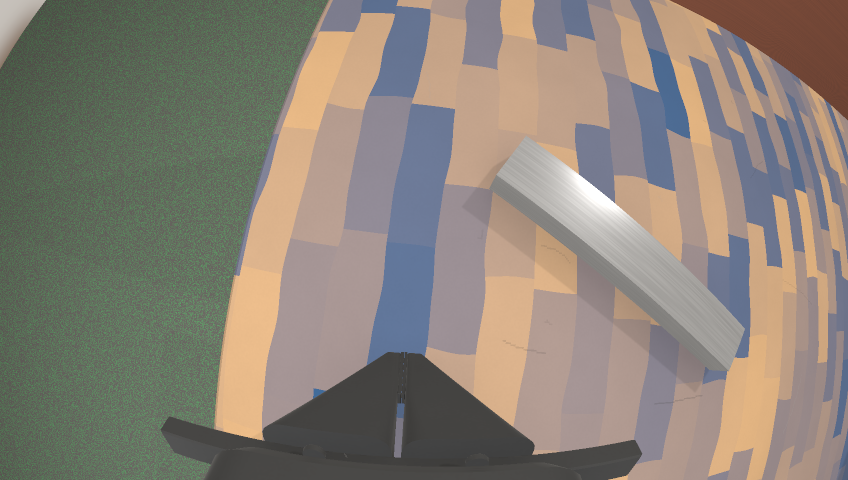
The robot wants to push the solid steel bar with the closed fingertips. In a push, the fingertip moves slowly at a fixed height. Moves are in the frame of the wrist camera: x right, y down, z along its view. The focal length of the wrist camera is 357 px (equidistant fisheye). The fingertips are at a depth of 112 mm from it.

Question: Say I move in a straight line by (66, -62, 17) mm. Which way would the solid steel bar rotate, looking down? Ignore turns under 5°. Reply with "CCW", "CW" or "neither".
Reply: CW
